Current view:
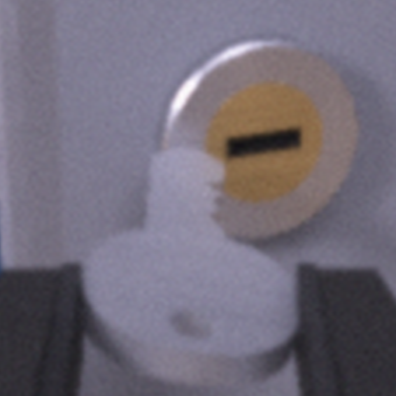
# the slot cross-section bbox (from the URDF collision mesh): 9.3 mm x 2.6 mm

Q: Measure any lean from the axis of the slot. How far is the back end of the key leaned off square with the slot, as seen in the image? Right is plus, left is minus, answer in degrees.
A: -17°
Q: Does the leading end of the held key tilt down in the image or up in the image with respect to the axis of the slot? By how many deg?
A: Up, 3°
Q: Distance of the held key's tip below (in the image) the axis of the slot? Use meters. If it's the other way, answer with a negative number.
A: 0.0003
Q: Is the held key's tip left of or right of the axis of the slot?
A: Left
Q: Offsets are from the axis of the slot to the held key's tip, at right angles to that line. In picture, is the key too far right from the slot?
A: No
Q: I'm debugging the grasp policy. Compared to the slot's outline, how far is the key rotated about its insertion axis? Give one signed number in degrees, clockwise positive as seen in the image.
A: 10°
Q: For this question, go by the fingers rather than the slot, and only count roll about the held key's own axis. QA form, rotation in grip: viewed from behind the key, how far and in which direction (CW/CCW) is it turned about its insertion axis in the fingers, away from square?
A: 9° CW
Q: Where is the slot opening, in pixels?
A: (264, 142)
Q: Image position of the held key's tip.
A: (189, 156)
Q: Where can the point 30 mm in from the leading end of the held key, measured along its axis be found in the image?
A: (189, 306)
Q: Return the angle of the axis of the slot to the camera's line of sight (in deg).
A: 30°
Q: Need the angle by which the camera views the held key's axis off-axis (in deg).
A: 26°
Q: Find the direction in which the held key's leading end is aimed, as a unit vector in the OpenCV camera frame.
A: [0.00, -0.22, 0.97]
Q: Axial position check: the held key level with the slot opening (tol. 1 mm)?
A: Yes
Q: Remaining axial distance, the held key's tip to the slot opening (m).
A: 0.0006 m
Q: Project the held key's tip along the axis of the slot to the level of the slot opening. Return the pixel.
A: (187, 154)
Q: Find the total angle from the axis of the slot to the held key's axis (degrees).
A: 17°
